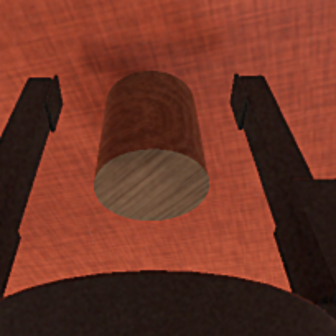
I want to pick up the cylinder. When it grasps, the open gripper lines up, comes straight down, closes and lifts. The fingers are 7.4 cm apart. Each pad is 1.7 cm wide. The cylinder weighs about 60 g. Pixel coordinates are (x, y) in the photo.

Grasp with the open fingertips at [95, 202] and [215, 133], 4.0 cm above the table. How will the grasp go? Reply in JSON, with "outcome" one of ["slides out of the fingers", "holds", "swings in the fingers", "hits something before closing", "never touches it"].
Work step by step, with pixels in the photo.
Way in: clear.
The fingers overlap it by 1.0 cm from their tips.
Width at the pads: 5.0 cm
Once gripped, the pads press on it head-on.
Weight: about 60 g
Center of mass: [150, 141], 0.2 cm horizontally from the middle of where it's gripped
The pads can hold that.
Answer: {"outcome": "holds"}
